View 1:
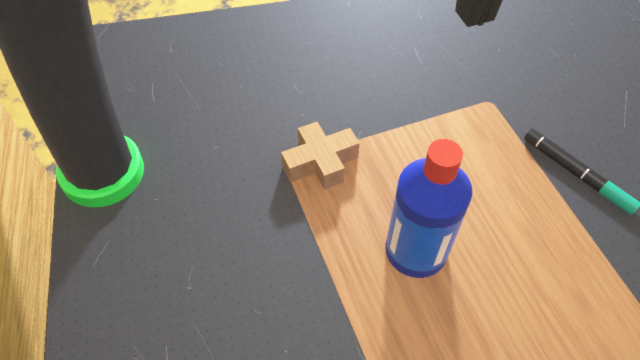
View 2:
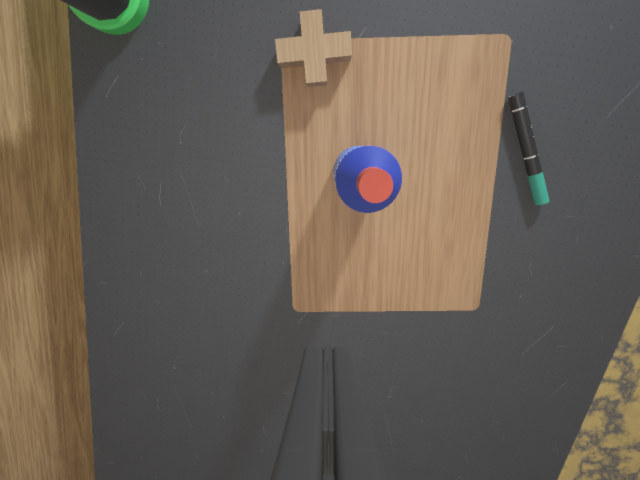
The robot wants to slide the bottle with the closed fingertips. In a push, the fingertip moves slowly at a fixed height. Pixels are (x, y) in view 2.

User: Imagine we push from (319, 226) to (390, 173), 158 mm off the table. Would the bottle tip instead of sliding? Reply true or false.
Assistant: true
